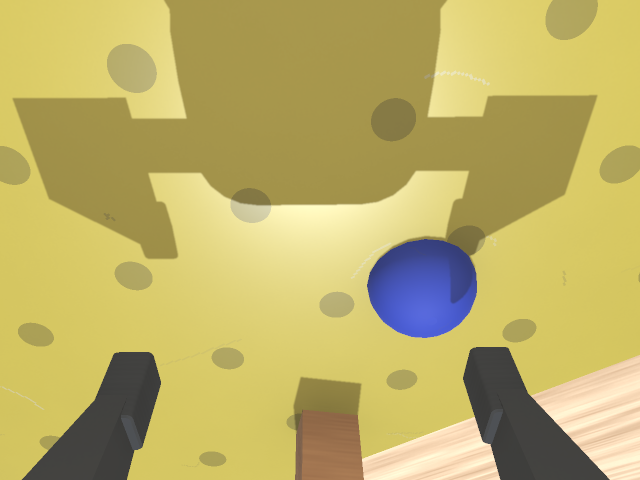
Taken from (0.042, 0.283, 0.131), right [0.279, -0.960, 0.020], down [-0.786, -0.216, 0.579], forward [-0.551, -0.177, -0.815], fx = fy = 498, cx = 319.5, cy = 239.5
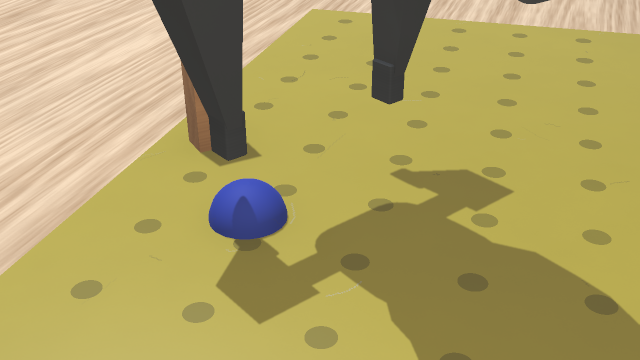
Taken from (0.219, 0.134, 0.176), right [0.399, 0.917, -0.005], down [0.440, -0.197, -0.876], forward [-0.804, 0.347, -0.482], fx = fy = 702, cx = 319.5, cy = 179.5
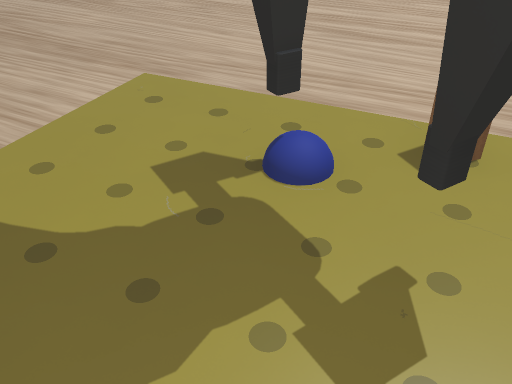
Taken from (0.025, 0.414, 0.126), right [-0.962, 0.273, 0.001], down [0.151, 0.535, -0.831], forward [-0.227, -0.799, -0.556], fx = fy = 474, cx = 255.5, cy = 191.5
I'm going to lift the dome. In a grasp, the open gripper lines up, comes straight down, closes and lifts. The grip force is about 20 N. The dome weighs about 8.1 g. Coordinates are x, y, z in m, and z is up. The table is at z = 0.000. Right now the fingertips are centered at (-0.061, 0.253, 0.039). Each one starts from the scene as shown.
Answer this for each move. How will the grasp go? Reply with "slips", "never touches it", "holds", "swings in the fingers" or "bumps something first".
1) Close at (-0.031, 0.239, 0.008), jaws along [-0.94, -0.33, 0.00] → bumps something first
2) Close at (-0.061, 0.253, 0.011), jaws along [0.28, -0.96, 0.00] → bumps something first
